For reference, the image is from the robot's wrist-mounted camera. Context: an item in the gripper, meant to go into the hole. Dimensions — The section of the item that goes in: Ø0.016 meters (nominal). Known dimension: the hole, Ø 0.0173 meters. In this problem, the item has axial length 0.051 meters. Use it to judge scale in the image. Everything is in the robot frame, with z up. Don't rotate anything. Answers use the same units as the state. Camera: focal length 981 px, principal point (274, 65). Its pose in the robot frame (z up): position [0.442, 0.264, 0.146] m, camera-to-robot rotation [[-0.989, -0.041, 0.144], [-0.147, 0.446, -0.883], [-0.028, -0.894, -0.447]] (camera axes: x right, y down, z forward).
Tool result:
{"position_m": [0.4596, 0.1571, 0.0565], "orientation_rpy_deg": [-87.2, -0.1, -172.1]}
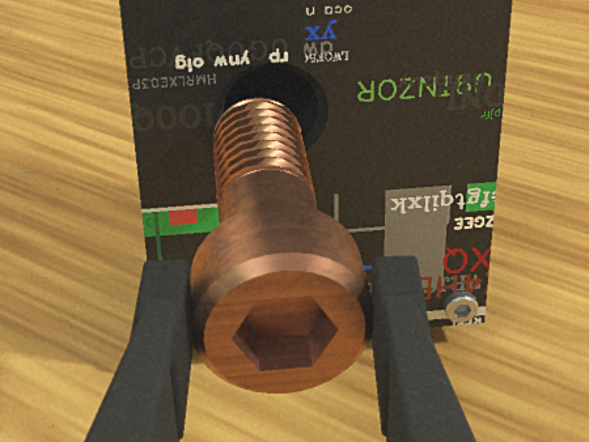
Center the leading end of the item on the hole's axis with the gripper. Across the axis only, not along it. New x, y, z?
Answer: [0.4567, 0.1564, 0.0595]
